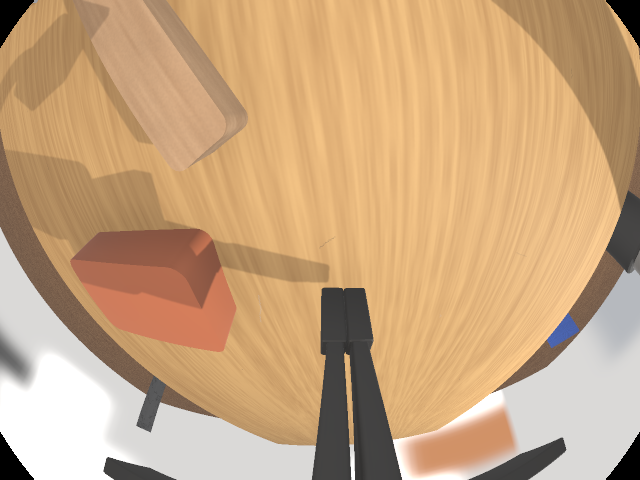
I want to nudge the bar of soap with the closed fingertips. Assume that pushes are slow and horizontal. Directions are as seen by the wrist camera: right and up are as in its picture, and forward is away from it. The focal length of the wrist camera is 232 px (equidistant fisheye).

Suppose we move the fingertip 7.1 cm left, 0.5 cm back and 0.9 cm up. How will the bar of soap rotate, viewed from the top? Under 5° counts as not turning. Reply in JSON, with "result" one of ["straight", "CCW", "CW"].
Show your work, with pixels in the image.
The push goes from [342, 295] to [181, 272].
In the image, it goes mostly left.
The center of mass is at [147, 290]. Projected to the push's height, it's at [149, 286].
The push's line passes above the center of mass.
Pushing left, above the center of mass, turns it counterclockwise.
Answer: {"result": "CCW"}

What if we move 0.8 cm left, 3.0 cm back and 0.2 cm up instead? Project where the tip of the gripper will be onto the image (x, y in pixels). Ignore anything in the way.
[323, 313]

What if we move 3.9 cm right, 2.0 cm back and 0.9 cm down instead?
[446, 325]

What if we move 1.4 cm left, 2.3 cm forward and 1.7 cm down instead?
[312, 315]

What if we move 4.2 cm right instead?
[432, 291]
